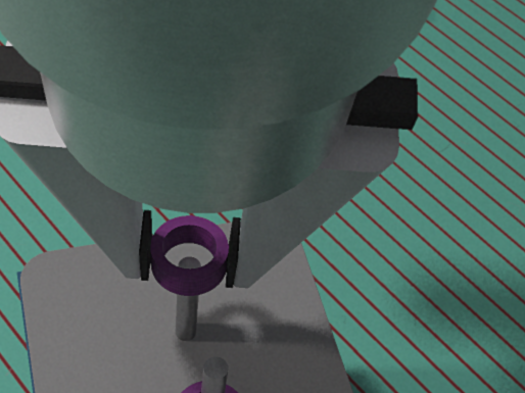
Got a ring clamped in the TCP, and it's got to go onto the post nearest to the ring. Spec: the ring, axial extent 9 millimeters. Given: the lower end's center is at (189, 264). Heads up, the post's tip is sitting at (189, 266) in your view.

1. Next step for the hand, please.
It's lined up and straight, so guide it straight on.
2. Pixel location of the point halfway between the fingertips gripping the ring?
(188, 264)
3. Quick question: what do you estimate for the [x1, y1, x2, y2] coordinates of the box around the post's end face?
[178, 256, 201, 276]
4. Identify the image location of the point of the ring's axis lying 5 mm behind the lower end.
(189, 254)
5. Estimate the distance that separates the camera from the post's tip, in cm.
28.3 cm
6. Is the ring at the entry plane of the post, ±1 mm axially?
Yes
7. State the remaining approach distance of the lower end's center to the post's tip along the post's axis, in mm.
0.5 mm
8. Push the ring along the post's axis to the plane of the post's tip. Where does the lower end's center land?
(188, 265)
